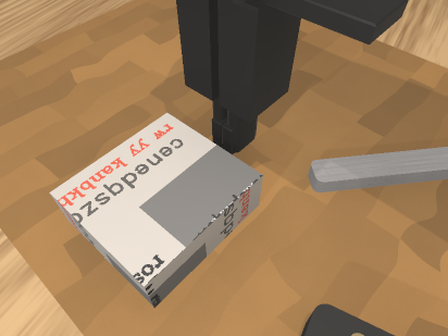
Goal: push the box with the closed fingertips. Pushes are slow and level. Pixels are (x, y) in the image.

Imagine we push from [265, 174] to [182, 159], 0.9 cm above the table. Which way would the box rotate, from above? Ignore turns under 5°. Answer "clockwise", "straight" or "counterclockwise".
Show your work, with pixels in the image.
In the image, it goes mostly left.
The center of mass is at [161, 199].
The push's line passes above the center of mass.
Pushing left, above the center of mass, turns it counterclockwise.
Answer: counterclockwise
